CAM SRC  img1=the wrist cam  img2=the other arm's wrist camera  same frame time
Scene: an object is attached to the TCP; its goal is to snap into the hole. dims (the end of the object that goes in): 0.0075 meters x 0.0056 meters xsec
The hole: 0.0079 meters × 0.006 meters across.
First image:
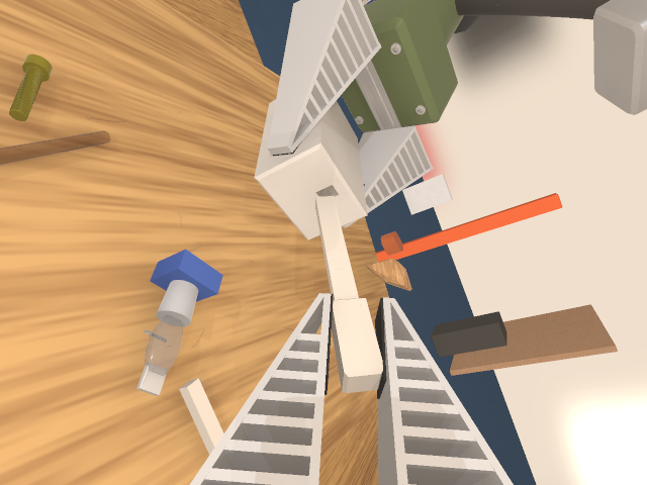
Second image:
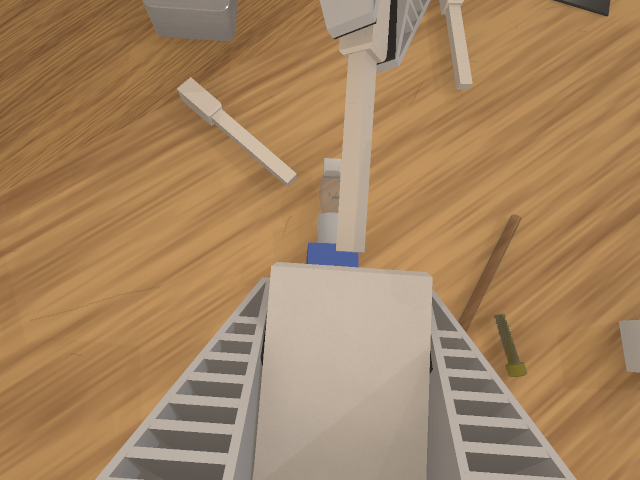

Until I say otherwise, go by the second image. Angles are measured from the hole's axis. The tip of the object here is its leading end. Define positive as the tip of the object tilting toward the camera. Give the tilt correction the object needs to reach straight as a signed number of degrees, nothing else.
8

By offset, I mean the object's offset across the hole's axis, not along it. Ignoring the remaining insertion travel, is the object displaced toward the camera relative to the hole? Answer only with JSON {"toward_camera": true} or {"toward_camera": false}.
{"toward_camera": false}
